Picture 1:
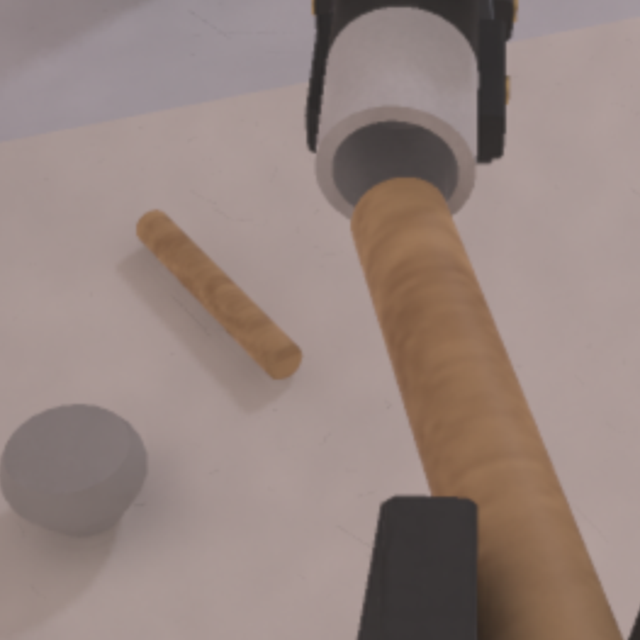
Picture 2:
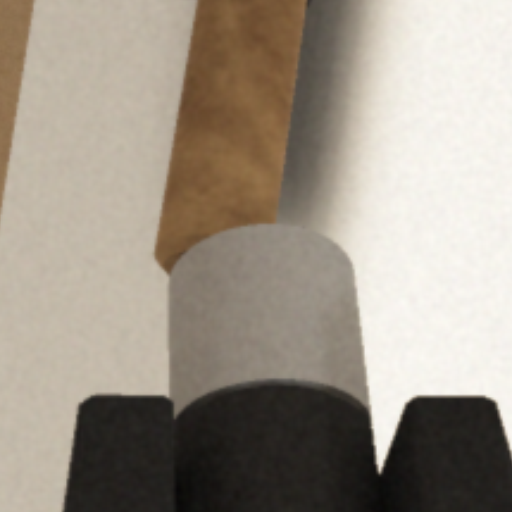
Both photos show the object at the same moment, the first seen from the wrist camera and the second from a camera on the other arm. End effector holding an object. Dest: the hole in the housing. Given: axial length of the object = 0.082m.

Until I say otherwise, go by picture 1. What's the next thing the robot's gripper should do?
Tilt the object's tail end 14 degrees left and 10 degrees farther from the camera, pivoting on its tip. Shift the object 5 mm closer to the camera. Then push it straight in.
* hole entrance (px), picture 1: [395, 173]
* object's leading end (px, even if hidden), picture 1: [397, 215]
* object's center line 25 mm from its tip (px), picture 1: [446, 352]
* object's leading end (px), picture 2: [209, 272]
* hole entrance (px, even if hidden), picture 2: [260, 286]
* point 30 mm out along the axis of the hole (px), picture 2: [247, 79]
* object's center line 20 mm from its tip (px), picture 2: [236, 100]
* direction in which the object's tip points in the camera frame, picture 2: [-0.16, 0.95, -0.28]
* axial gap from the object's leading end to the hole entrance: 2 mm
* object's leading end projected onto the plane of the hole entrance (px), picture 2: [210, 284]
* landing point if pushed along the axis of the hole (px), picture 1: [398, 206]
